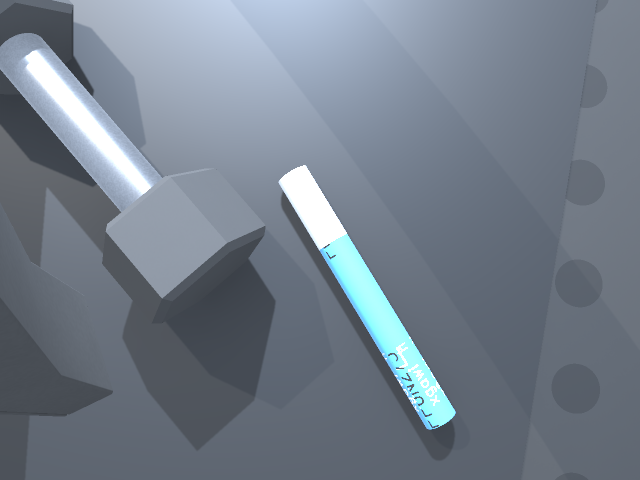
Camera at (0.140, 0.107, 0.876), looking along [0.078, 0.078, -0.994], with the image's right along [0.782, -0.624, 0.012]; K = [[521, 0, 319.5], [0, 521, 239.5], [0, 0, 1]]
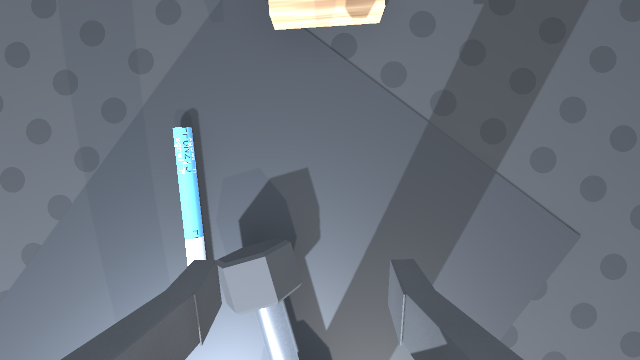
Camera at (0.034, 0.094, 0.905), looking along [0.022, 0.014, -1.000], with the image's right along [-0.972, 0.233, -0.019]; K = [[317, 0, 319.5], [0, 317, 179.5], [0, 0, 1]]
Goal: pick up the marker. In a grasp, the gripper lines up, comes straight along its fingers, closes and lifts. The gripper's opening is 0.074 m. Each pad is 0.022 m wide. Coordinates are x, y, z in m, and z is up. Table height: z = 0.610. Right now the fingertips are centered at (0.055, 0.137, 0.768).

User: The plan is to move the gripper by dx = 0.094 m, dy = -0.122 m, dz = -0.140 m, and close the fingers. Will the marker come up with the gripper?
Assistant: No
